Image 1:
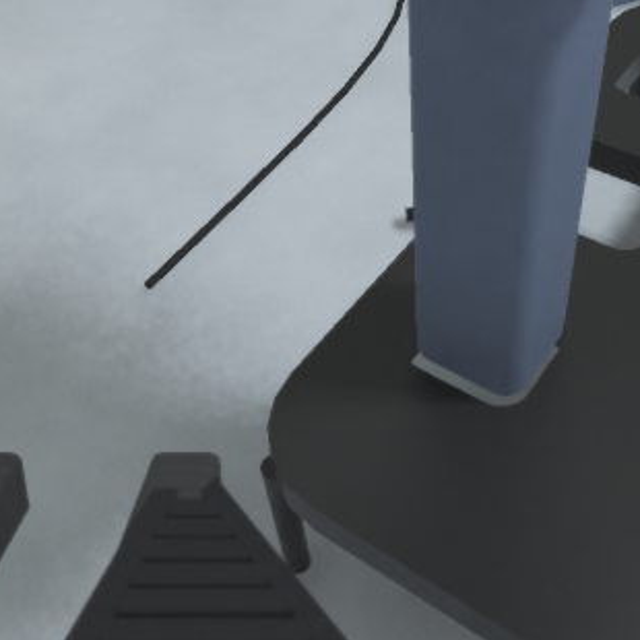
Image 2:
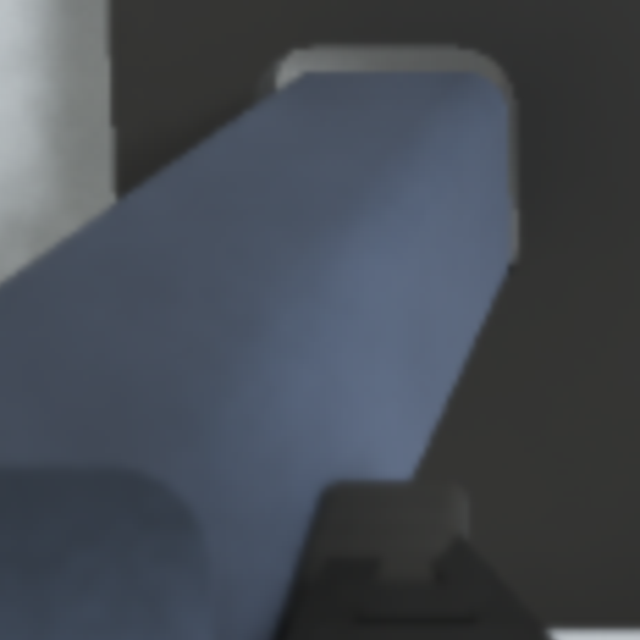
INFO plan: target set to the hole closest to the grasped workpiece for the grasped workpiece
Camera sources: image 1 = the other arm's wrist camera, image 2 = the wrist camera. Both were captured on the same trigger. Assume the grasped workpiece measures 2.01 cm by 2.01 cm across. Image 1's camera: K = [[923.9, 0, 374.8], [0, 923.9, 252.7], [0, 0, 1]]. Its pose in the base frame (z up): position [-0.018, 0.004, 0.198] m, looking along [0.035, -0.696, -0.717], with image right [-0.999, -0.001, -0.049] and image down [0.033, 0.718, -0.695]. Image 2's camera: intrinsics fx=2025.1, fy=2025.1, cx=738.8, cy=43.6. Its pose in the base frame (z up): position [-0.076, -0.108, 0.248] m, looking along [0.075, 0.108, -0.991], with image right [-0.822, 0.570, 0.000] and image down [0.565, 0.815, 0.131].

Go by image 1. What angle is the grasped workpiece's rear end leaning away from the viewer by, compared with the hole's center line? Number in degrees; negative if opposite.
0
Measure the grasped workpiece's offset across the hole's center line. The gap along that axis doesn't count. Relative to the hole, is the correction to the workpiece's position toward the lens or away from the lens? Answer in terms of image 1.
Away from the lens
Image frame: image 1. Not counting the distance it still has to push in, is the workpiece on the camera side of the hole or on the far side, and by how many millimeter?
On the camera side, 0.7 mm.
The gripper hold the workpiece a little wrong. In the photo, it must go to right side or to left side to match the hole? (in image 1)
Left side
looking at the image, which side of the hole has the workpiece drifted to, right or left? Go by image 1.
right
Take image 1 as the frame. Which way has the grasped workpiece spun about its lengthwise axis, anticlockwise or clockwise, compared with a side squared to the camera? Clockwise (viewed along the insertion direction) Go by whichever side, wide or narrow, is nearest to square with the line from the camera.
clockwise
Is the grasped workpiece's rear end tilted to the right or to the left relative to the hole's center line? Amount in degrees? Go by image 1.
0 degrees
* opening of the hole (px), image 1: (486, 339)
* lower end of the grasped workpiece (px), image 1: (490, 335)
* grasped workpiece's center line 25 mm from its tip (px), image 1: (496, 231)
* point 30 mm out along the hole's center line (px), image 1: (493, 212)
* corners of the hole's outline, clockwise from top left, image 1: (463, 271), (576, 323), (512, 416), (394, 355)
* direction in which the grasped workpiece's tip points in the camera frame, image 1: [0.05, 0.69, 0.72]
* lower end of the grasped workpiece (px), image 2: (393, 184)
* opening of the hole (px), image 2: (386, 177)
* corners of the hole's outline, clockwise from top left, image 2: (252, 48), (514, 48), (518, 303), (260, 303)
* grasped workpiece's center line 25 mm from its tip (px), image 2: (337, 252)
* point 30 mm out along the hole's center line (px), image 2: (316, 257)
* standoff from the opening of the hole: 1.8 mm
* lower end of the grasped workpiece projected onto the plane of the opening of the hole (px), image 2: (397, 180)
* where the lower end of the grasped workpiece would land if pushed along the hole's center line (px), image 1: (489, 342)
